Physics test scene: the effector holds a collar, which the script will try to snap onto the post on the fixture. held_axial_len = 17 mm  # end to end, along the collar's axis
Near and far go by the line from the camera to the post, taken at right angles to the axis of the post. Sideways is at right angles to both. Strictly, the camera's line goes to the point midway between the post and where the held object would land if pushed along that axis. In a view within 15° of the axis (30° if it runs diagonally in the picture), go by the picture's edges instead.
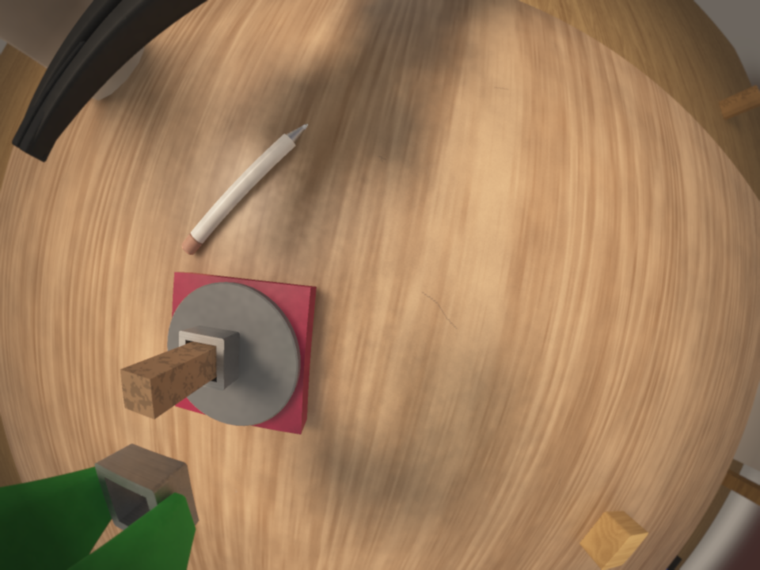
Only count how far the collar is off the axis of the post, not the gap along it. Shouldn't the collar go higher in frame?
Yes
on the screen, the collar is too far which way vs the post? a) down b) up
a
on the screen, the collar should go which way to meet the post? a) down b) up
b
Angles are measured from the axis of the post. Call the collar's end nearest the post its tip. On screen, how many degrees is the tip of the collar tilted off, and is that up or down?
5°, down
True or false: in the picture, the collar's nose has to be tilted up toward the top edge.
True
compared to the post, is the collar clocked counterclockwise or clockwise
counterclockwise
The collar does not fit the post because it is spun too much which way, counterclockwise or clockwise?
counterclockwise
